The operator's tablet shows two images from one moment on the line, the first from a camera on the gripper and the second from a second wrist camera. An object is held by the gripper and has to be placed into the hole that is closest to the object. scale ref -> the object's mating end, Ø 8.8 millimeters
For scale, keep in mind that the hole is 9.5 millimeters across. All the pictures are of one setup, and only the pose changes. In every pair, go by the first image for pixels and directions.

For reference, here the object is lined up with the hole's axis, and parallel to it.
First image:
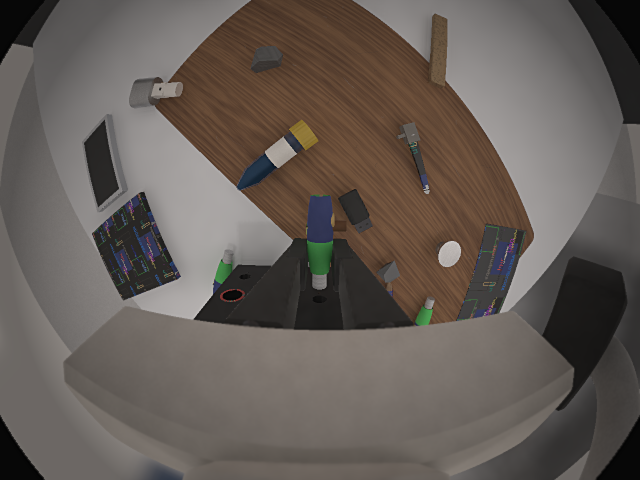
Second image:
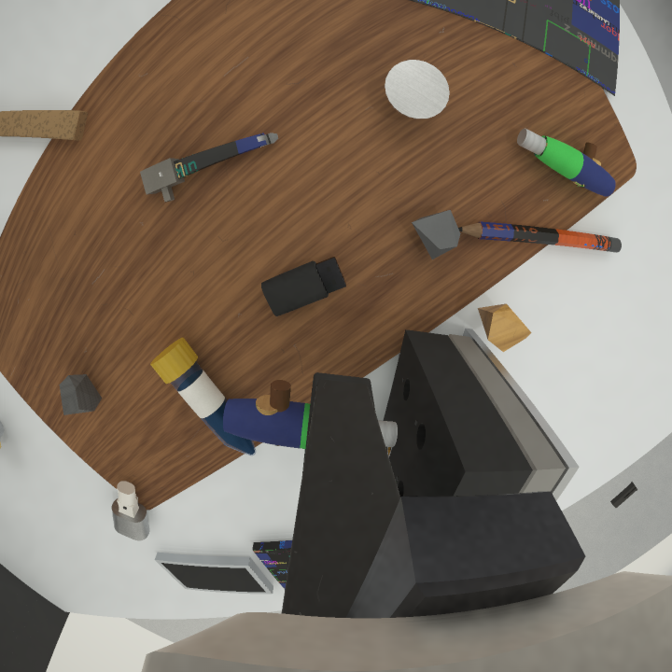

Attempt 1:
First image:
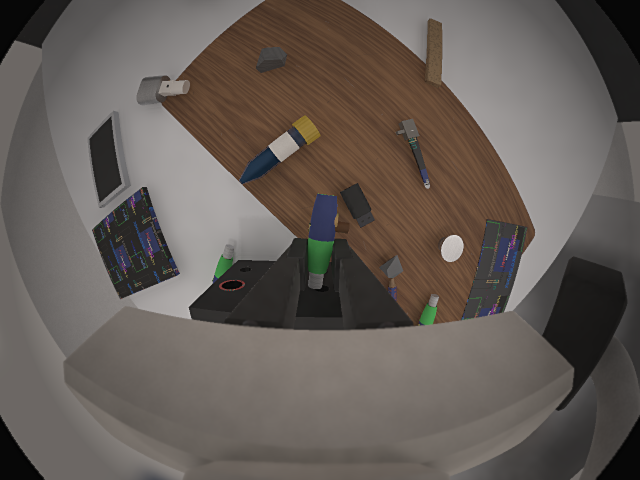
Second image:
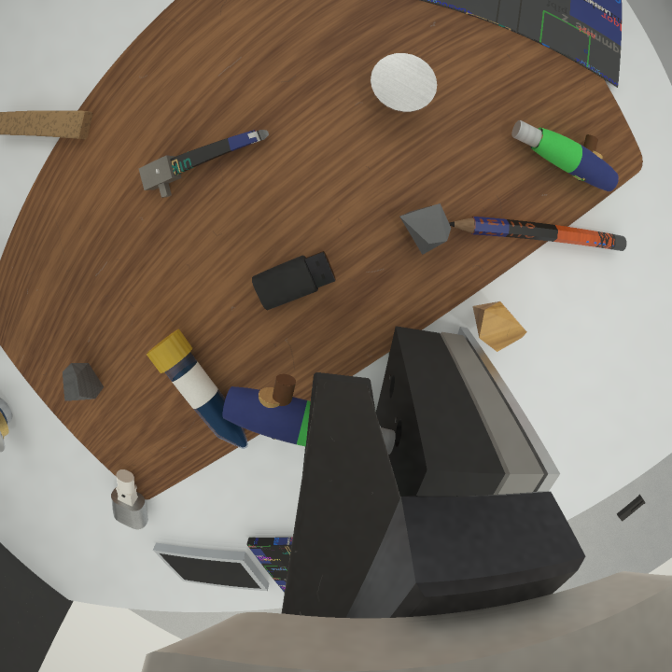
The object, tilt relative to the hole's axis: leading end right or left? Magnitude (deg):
Left, 6.6 degrees
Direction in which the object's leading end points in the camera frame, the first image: [-0.13, 0.97, 0.23]

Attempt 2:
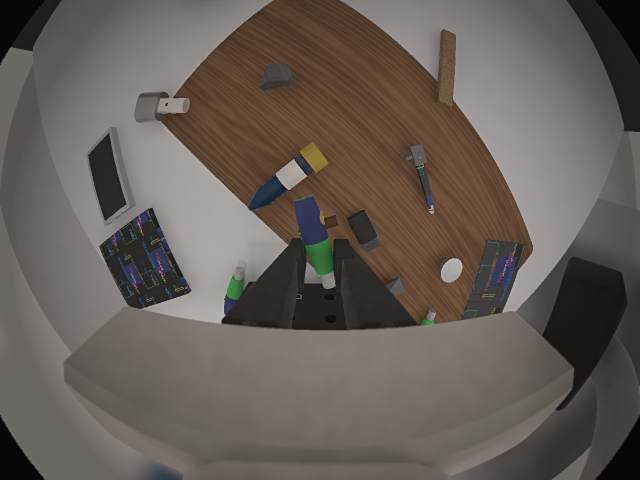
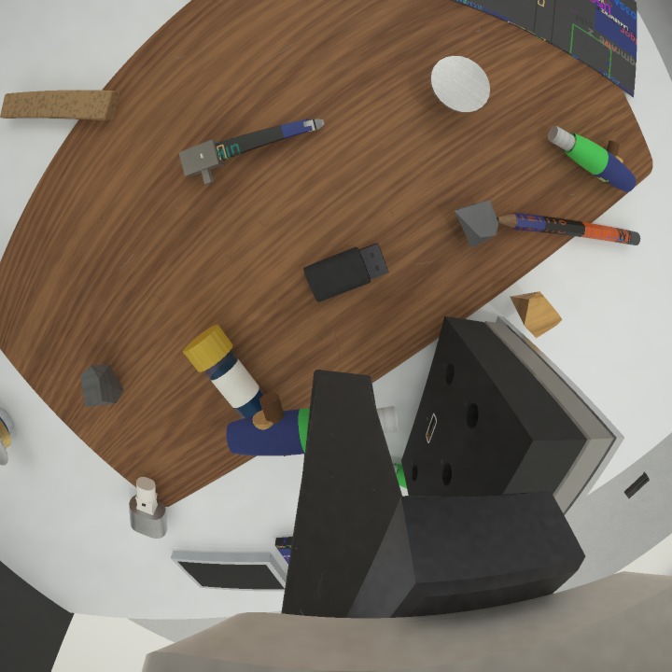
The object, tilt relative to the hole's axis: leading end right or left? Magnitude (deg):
Right, 16.8 degrees
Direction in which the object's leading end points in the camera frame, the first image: [0.28, 0.92, 0.28]

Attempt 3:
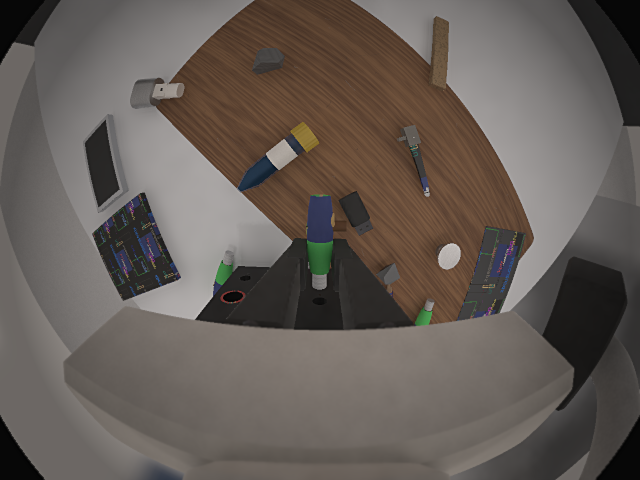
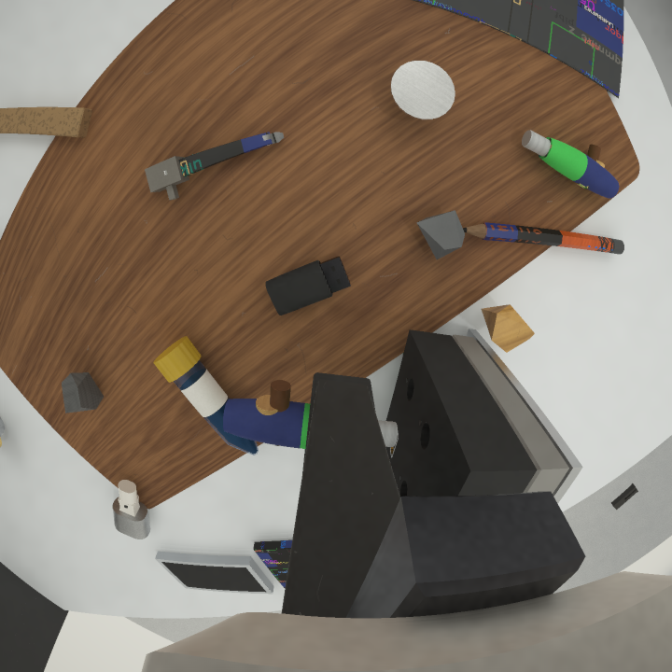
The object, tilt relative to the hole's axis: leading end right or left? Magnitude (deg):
Right, 0.3 degrees
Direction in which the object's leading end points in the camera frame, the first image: [-0.01, 0.96, 0.29]

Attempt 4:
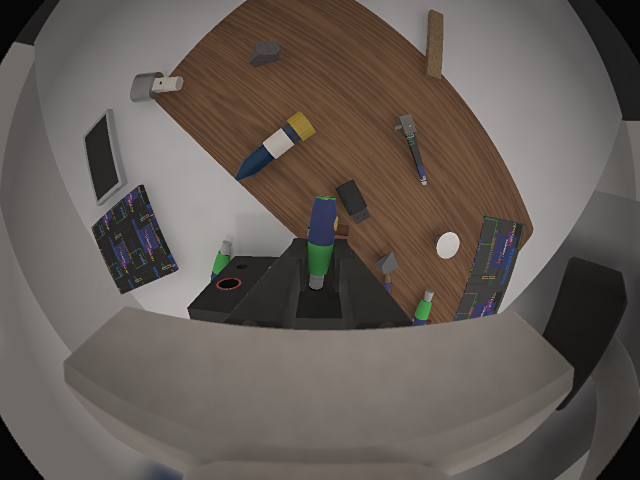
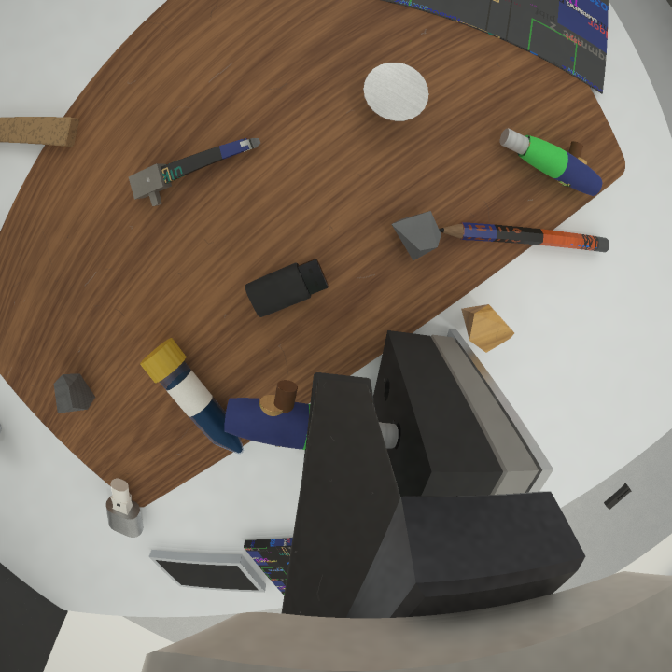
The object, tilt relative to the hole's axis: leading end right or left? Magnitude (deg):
Left, 5.1 degrees
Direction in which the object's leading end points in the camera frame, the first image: [-0.10, 0.92, 0.37]

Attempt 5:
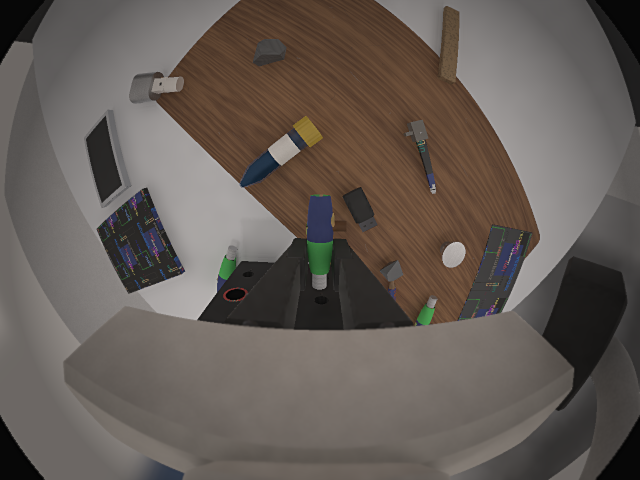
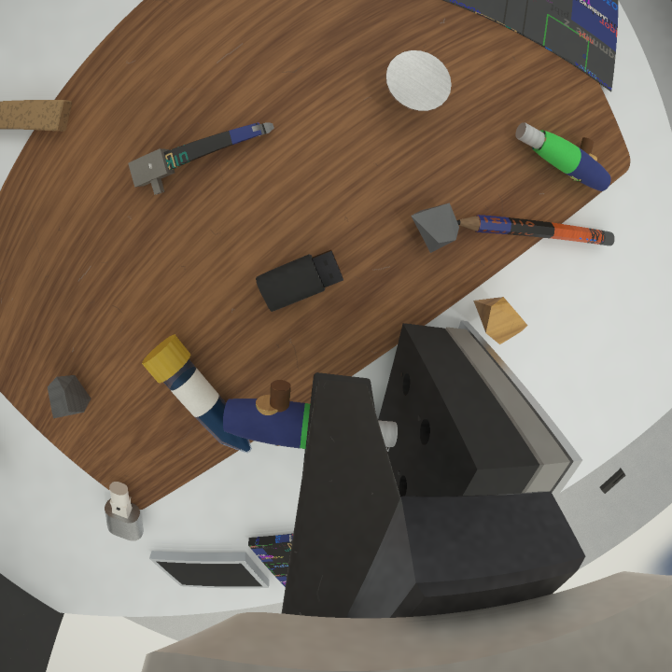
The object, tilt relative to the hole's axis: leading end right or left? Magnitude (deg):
Right, 0.4 degrees
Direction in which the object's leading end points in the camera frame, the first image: [-0.01, 0.96, 0.29]
